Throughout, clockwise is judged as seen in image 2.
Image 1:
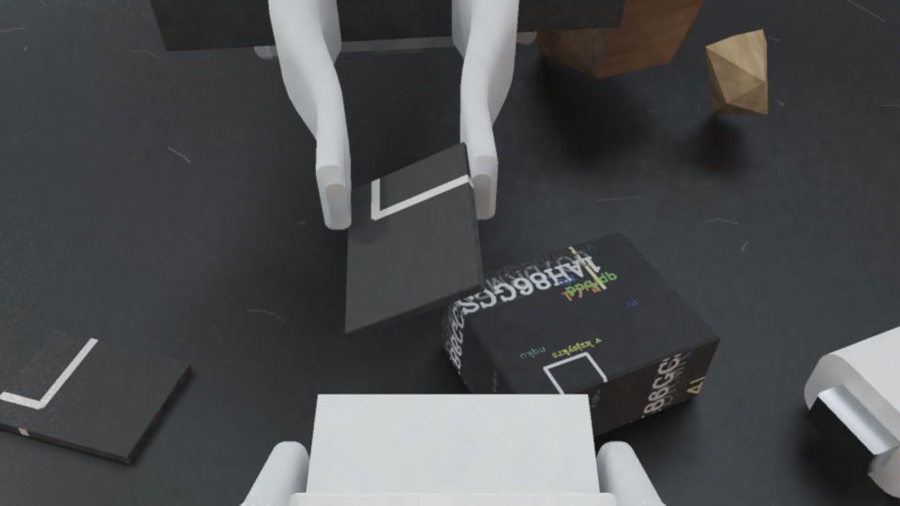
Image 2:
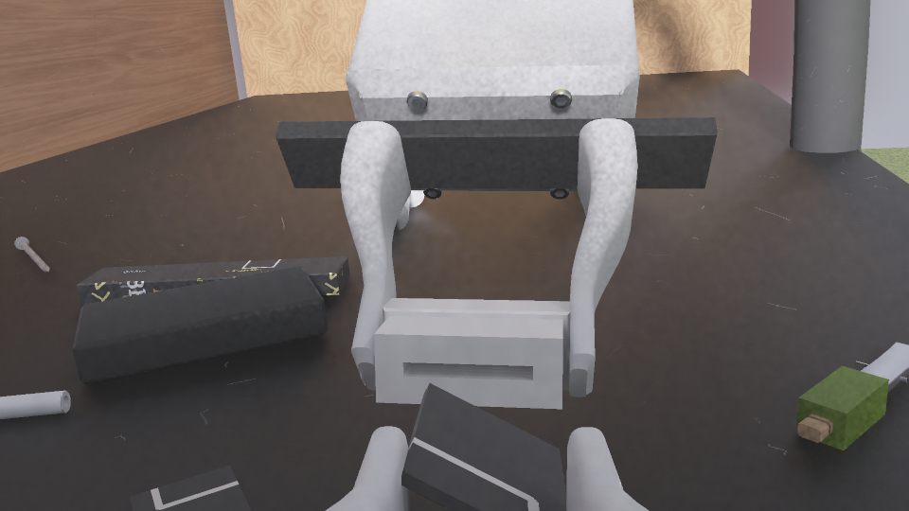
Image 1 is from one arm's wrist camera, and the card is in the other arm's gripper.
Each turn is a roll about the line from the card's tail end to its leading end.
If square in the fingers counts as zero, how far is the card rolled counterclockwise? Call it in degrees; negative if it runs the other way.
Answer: -28

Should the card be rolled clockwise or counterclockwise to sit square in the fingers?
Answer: counterclockwise
